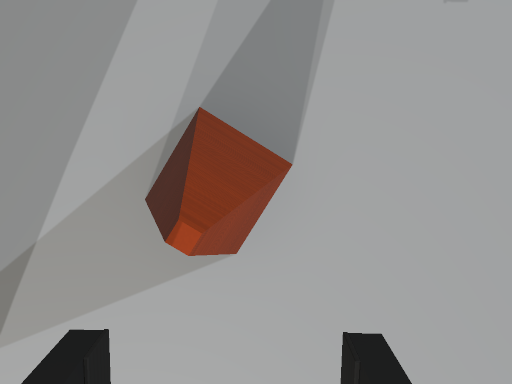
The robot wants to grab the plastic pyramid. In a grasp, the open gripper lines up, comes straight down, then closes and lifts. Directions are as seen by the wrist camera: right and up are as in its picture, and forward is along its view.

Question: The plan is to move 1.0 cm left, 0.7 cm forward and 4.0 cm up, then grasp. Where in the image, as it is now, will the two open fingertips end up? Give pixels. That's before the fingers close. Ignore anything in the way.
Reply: (83, 221) and (303, 224)

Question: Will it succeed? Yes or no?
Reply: Yes
